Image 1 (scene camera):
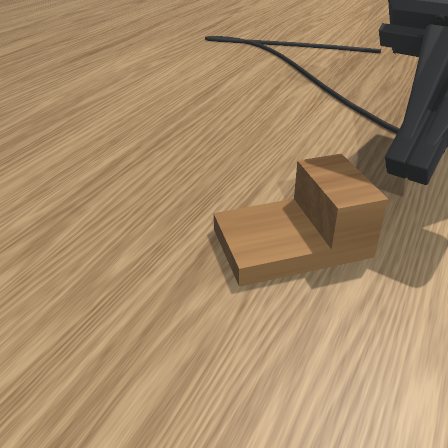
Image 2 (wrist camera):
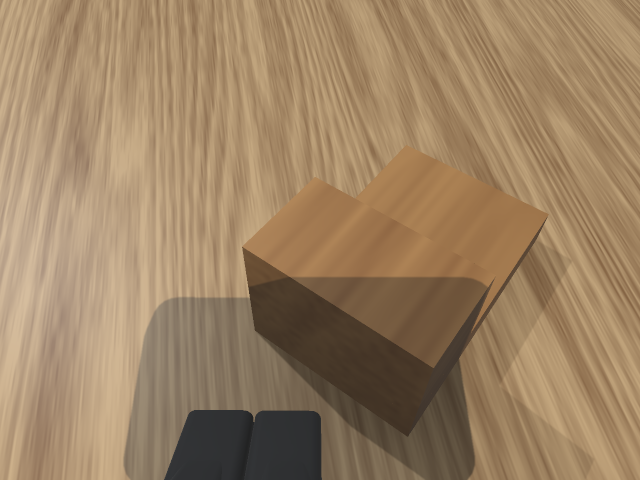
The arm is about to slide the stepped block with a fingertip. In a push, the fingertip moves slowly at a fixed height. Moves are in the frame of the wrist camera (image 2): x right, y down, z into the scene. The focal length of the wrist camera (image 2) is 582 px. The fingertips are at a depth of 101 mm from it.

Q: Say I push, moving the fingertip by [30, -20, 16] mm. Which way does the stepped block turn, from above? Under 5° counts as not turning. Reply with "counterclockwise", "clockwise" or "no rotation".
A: counterclockwise

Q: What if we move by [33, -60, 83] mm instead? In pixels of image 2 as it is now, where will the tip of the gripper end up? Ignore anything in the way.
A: [389, 169]

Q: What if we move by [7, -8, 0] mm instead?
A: [297, 412]
